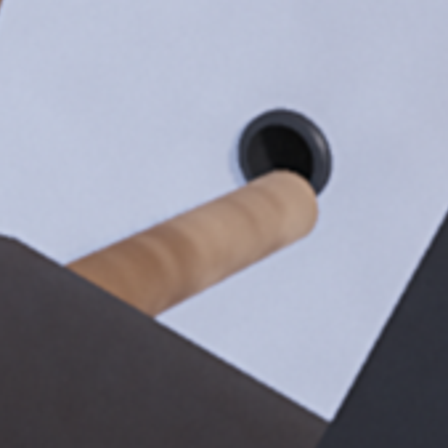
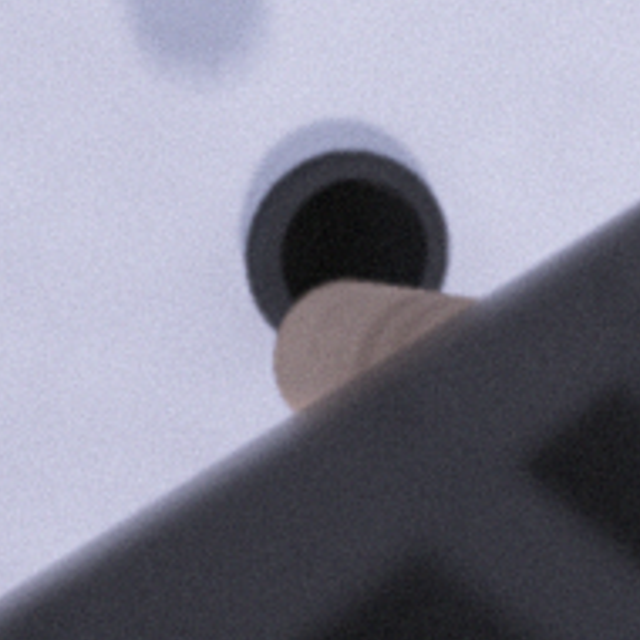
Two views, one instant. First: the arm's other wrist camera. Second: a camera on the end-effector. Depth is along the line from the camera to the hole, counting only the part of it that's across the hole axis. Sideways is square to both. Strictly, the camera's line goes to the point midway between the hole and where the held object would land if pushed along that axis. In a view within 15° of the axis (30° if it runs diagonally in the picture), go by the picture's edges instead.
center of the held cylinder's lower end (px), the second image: (345, 356)
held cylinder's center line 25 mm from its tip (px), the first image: (128, 282)
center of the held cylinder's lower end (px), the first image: (285, 206)
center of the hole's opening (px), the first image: (279, 160)
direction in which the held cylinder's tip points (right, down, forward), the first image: [0.70, -0.19, 0.69]
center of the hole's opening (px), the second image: (355, 254)
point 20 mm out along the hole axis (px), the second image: (520, 283)
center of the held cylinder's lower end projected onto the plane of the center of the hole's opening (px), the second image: (289, 341)
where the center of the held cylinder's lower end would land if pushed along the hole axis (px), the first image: (323, 186)
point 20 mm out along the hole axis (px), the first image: (171, 209)

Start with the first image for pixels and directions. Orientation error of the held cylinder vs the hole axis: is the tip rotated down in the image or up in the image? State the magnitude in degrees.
down, 0.9 deg

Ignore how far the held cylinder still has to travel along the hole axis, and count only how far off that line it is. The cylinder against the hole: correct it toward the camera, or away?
away

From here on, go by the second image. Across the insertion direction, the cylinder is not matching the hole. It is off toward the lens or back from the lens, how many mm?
Toward the lens, 2.1 mm.
